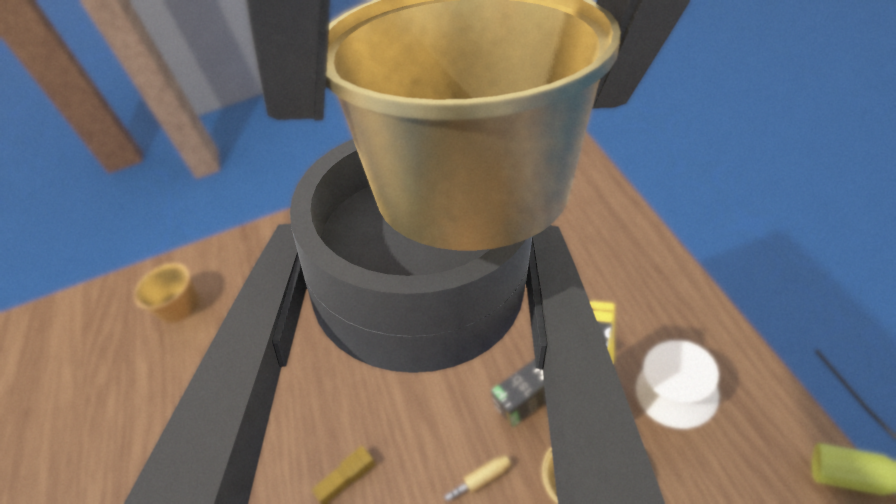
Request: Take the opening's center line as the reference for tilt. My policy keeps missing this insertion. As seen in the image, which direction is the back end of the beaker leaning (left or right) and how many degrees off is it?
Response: Left, 4 degrees
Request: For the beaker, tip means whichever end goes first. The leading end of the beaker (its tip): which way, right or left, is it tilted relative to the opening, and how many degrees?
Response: Right, 4°
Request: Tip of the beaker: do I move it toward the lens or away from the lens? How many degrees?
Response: Away from the lens, 6°
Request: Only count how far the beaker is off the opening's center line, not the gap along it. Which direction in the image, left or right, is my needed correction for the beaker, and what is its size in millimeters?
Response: Left, 10.5 mm
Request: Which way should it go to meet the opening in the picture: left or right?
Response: Left
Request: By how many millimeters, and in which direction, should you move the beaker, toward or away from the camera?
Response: 7.3 mm away from the camera
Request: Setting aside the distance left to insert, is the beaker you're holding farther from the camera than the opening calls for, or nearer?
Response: Nearer
